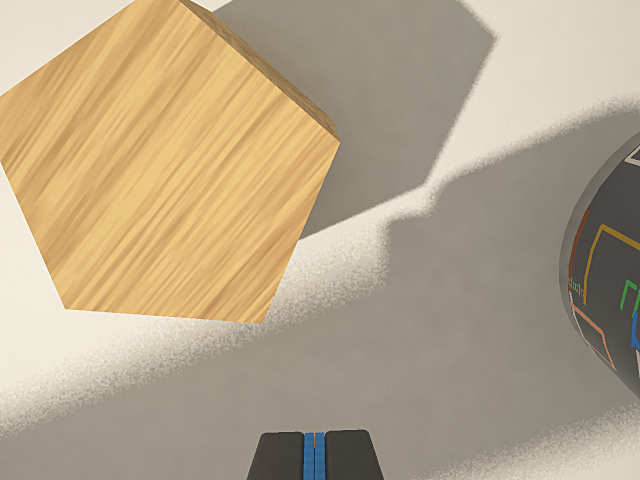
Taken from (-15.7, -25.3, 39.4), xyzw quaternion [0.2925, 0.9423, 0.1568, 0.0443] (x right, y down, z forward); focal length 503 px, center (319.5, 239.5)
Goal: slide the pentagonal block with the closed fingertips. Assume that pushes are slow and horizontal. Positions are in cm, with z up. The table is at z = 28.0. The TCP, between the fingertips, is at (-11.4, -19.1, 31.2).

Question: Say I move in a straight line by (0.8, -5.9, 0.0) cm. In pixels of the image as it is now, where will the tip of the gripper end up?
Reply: (88, 256)

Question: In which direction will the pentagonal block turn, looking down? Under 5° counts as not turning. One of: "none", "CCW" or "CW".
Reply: CW

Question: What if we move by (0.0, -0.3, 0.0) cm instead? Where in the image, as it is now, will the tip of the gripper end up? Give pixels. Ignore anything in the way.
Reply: (306, 449)

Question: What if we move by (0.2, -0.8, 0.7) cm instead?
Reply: (282, 465)

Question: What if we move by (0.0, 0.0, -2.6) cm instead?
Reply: (315, 383)
